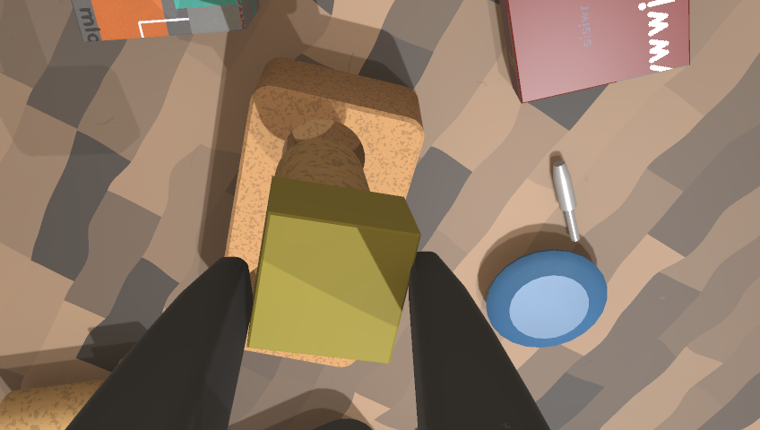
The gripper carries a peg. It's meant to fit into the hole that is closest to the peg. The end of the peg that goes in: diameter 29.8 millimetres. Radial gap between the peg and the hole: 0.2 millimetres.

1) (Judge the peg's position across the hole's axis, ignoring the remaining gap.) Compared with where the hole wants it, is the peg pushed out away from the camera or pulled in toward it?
Pulled in
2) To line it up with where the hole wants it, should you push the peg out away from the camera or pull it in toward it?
Push out
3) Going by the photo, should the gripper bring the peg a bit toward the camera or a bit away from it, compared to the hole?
A bit away from the camera, 2.4 mm.
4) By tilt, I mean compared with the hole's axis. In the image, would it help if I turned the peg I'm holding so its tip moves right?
Yes
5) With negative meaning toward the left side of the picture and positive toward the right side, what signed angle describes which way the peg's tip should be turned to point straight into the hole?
+5°
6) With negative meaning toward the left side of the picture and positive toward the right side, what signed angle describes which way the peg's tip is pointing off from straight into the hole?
-5°
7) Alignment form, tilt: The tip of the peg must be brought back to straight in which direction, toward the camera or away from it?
The tip must be brought back 10° toward the camera.
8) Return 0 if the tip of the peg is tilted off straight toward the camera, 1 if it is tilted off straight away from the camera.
1
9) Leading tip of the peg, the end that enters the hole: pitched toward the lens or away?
Away
